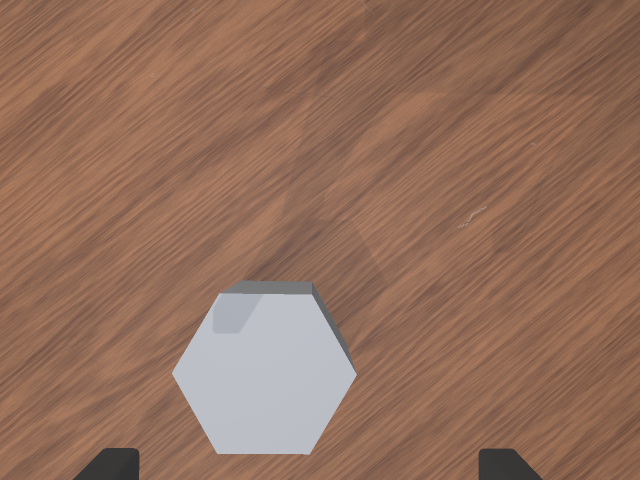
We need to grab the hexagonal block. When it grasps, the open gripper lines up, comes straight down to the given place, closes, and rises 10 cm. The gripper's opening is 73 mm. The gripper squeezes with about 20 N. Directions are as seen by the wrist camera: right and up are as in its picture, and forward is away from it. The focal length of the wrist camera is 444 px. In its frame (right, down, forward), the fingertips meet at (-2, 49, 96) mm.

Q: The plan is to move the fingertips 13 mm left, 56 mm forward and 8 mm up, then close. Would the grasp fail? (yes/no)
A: no

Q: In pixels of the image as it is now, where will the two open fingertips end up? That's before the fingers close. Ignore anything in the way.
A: (167, 360) and (380, 361)

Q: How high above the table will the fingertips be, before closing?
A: 26 mm
